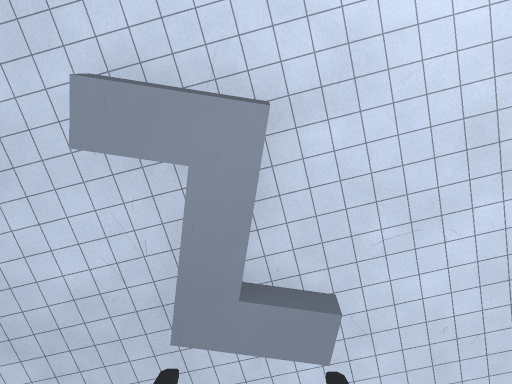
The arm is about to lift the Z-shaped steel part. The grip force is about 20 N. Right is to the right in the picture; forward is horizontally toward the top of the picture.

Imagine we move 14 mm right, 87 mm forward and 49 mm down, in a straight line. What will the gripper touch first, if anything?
The Z-shaped steel part

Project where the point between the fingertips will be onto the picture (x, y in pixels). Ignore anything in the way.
(291, 95)

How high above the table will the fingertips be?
-4 mm
